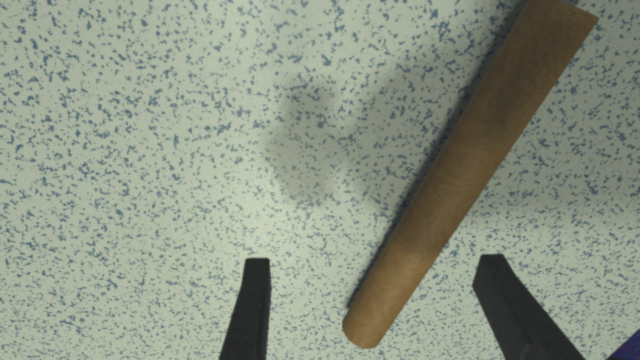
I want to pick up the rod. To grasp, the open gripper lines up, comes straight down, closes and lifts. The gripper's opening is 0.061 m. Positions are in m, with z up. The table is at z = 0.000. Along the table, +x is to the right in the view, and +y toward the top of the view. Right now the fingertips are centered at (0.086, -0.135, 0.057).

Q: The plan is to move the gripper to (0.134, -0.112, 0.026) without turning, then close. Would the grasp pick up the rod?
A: No.

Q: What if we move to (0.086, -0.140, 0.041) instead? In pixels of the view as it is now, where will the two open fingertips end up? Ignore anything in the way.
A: (274, 247) and (455, 245)

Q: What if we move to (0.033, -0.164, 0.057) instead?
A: (113, 342) and (300, 338)

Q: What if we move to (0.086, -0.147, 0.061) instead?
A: (272, 312) and (472, 308)

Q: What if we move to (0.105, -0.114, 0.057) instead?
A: (336, 213) and (558, 210)
